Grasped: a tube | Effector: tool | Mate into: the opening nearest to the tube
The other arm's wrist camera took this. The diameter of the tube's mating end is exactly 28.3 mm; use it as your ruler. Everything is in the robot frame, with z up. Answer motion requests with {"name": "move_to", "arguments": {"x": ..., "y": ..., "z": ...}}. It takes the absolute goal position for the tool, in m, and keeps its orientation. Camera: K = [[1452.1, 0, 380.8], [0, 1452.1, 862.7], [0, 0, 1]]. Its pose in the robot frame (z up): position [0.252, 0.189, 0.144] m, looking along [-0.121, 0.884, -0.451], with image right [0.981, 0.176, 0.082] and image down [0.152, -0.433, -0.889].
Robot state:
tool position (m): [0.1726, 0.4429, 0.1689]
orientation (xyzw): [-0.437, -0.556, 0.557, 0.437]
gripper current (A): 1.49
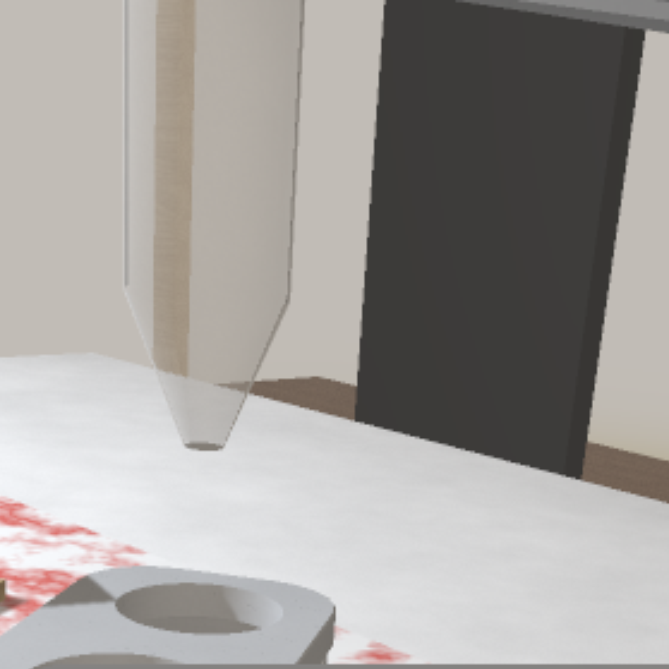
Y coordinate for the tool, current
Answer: 0.4429

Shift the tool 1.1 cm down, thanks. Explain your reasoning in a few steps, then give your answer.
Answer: Now at [0.1726, 0.4429, 0.1689]
Move by [0.0000, 0.0000, -0.0110]
x: 0.1726 + 0.0000 = 0.1726
y: 0.4429 + 0.0000 = 0.4429
z: 0.1689 - 0.0110 = 0.1579
Final answer: {"name": "move_to", "arguments": {"x": 0.1726, "y": 0.4429, "z": 0.1579}}
